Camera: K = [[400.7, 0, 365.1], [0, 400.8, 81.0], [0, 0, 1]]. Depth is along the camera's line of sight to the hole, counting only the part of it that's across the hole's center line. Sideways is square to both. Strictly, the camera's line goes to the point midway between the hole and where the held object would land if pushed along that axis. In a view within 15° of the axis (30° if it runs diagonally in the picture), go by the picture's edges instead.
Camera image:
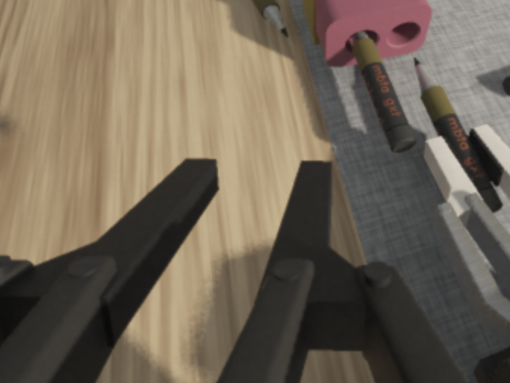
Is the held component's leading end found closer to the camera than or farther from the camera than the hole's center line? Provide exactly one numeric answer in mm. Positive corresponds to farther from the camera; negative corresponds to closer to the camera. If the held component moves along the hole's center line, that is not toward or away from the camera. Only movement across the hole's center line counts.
0.9

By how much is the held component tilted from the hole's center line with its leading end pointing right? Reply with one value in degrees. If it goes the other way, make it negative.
0

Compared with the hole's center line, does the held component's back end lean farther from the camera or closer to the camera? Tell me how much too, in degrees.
0 degrees
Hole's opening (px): x=403, y=35
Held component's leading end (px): x=414, y=57
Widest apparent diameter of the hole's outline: 33 px
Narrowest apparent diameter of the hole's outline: 20 px
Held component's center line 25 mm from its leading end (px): x=428, y=87
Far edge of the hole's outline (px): x=408, y=43
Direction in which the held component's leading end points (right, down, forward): [-0.30, -0.78, 0.55]
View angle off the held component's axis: 56 degrees
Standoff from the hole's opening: 20.4 mm
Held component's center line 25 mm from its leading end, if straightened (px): x=429, y=87
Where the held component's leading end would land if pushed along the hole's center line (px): x=403, y=36
